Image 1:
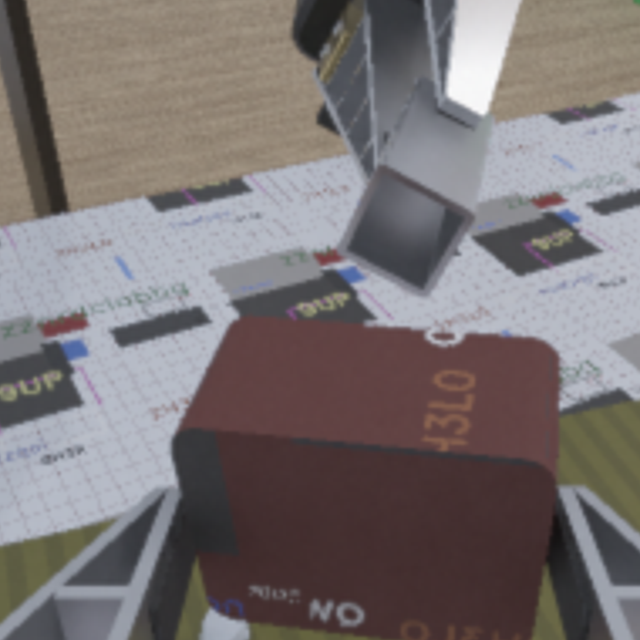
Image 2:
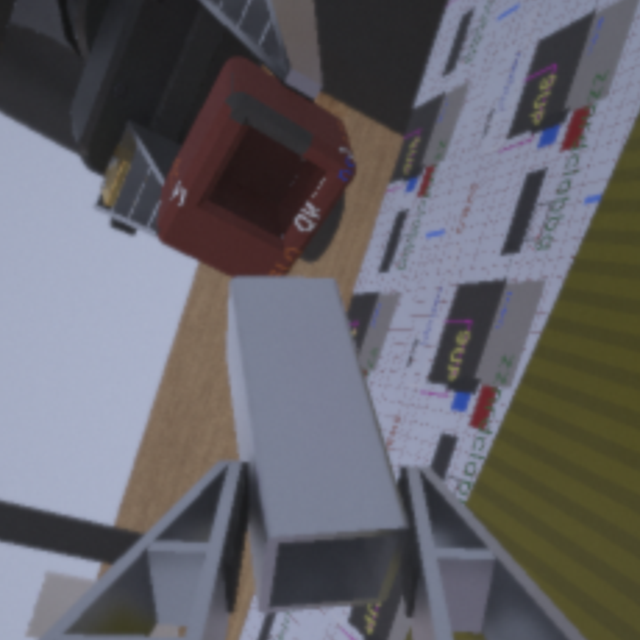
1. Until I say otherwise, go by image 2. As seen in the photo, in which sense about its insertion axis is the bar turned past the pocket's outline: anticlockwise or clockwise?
anticlockwise
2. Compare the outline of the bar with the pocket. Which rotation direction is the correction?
Clockwise
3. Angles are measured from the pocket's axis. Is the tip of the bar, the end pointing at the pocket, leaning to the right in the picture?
No
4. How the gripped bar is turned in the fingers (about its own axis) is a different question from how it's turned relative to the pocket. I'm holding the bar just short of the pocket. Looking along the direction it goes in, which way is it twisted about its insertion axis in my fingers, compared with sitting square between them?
Clockwise
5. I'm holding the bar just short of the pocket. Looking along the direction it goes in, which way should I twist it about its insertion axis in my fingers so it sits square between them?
Counterclockwise
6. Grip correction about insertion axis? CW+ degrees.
-6.5°
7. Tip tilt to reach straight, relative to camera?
2.9° away from the camera.
